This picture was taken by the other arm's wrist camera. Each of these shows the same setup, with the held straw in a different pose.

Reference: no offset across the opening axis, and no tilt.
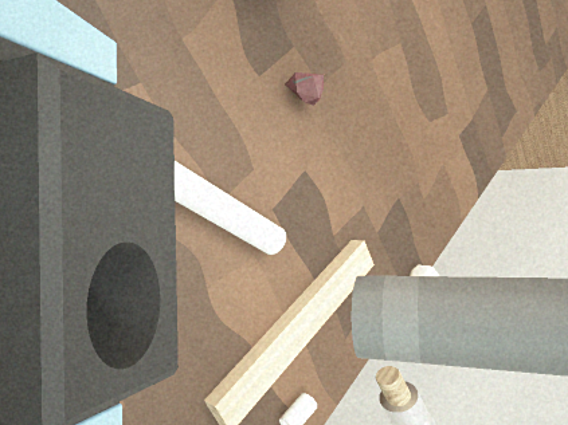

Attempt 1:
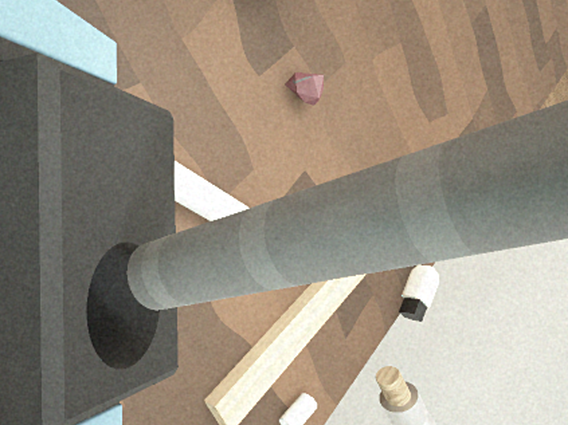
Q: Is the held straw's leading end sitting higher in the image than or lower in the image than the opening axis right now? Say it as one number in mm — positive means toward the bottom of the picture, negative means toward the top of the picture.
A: -3.0
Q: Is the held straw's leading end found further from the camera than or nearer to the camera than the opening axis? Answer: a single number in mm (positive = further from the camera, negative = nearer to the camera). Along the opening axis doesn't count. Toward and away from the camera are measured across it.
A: -1.3
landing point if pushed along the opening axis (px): [121, 275]
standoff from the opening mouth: 4.1 mm

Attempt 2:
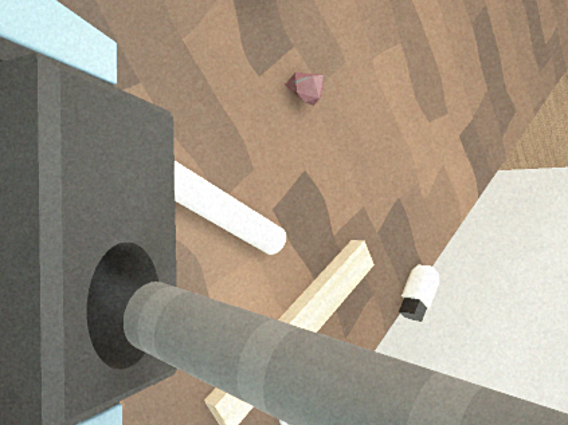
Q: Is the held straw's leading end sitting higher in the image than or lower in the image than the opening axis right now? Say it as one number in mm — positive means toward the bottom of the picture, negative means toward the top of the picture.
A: 1.0
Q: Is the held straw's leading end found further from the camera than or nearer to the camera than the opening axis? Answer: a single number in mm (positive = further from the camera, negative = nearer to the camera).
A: -1.3
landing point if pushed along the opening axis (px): [119, 313]
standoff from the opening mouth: 3.9 mm

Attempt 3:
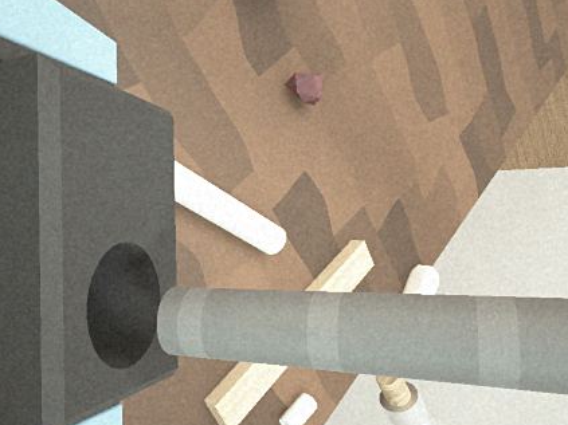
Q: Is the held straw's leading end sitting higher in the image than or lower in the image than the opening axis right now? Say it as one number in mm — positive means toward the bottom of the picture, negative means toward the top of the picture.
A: 1.3
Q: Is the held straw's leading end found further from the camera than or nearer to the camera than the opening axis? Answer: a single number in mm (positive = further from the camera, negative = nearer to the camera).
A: 1.1
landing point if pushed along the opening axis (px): [132, 317]
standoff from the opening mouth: 5.1 mm

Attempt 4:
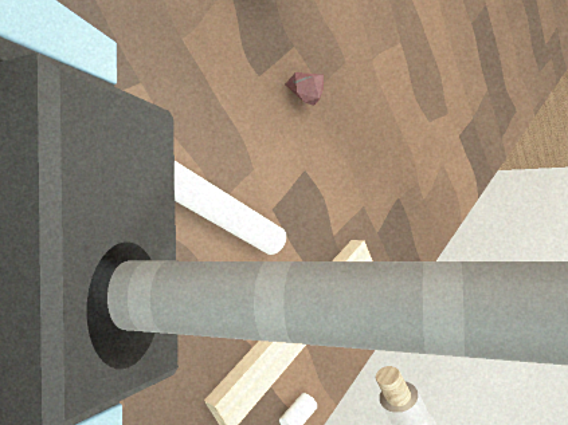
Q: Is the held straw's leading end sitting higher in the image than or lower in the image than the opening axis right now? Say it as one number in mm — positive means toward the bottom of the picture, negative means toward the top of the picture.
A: -0.9
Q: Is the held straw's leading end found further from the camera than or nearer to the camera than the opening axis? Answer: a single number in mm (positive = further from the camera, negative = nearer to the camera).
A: -2.5
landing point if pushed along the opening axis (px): [113, 294]
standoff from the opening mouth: 1.8 mm

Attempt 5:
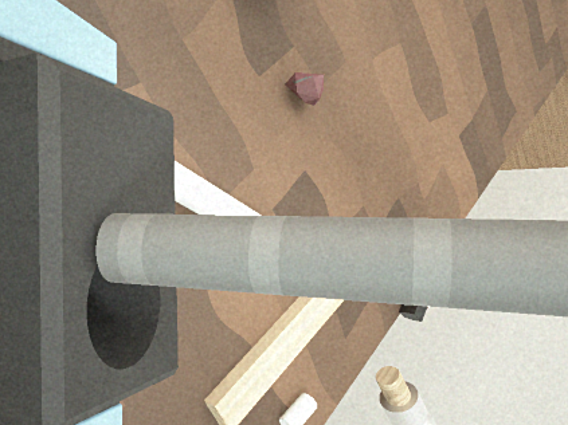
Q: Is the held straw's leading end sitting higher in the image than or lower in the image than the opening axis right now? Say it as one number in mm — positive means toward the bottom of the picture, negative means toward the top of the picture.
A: -5.7
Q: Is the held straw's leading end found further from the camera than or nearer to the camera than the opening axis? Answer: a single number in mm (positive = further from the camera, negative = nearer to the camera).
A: -3.8
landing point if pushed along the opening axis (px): [106, 247]
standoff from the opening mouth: 1.0 mm
